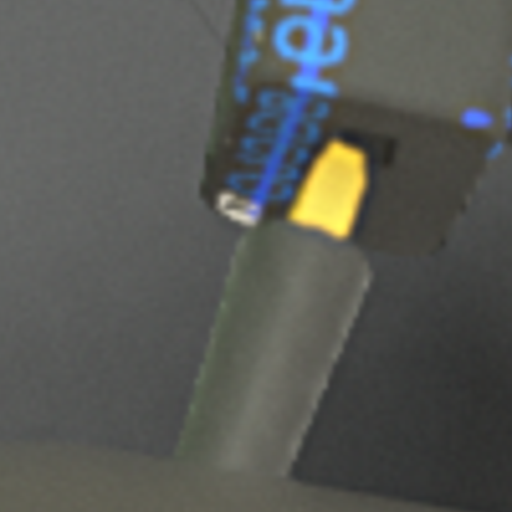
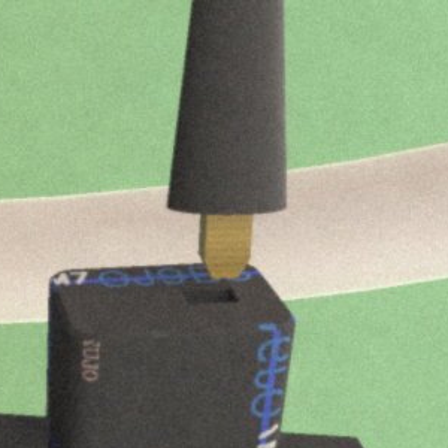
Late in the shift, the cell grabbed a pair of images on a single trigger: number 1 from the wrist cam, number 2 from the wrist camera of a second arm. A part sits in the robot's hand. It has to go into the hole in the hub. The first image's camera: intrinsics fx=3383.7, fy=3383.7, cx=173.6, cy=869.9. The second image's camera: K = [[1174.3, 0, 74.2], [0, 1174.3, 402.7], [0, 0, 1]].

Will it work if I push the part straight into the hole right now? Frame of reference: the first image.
No. Tilt the part's rear end 8.9° to the right, pivoting on its tip. Roll it 3.1° anticlockwise, as seen from its rear end. Shift the part 0.9 mm to the right and 1.5 mm further from the camera. Then guide it straight in.
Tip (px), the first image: (342, 156)
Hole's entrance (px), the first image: (363, 150)
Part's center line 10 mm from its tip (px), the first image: (272, 349)
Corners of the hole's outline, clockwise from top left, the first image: (343, 128), (399, 140), (382, 172), (329, 160)
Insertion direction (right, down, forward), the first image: [0.18, -0.97, 0.19]
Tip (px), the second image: (222, 275)
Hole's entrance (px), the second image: (208, 295)
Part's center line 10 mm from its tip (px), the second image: (229, 148)
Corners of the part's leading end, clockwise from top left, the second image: (208, 274), (233, 273), (237, 277), (212, 278)
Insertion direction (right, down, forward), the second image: [-0.03, 0.86, 0.51]
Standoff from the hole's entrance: 1.1 mm
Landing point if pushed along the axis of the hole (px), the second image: (221, 288)
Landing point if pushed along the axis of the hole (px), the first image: (346, 134)
